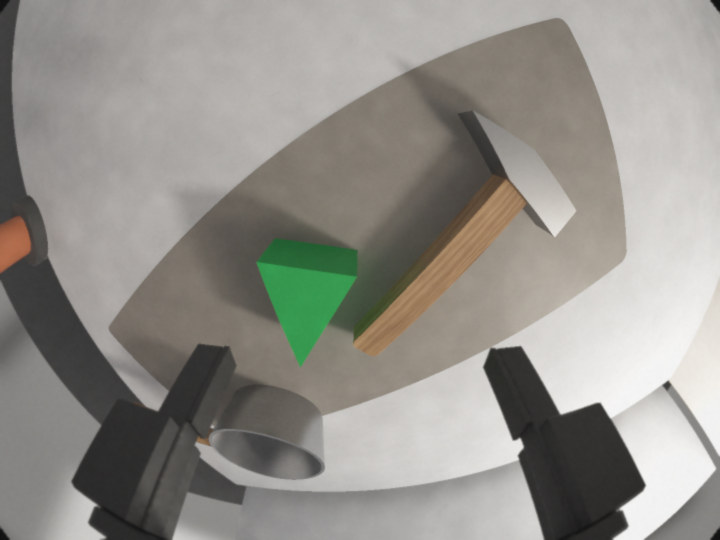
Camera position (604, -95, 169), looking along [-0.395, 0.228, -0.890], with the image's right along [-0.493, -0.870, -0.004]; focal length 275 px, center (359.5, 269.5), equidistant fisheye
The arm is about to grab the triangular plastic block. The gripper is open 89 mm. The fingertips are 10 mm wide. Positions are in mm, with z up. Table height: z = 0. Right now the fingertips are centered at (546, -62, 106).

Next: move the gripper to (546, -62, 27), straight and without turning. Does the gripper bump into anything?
Yes.

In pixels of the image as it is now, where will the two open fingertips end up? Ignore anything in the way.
(284, 260) and (436, 260)

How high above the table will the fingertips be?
27 mm

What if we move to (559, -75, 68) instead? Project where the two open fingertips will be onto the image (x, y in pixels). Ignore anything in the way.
(267, 263) and (474, 265)

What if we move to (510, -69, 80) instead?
(316, 361) and (495, 356)
